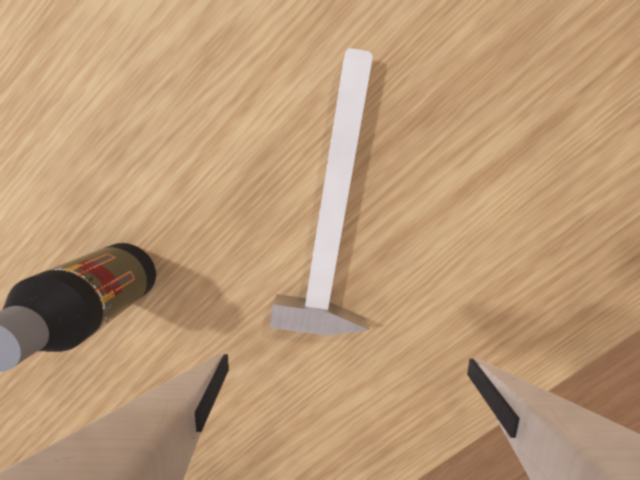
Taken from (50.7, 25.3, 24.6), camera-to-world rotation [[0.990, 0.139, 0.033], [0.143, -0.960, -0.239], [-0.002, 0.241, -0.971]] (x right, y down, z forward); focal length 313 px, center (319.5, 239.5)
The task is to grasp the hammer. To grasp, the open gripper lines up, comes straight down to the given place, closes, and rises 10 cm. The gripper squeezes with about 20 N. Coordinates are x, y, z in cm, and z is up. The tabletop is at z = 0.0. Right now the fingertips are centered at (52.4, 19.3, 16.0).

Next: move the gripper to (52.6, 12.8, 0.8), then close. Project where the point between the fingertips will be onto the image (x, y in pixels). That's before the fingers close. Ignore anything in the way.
(322, 317)

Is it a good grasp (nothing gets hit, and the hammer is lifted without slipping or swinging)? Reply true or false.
false

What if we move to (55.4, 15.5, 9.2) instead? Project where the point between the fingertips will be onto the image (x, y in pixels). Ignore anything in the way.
(379, 353)

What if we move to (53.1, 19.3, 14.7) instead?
(364, 344)

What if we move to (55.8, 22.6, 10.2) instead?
(420, 235)

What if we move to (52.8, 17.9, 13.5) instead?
(345, 357)
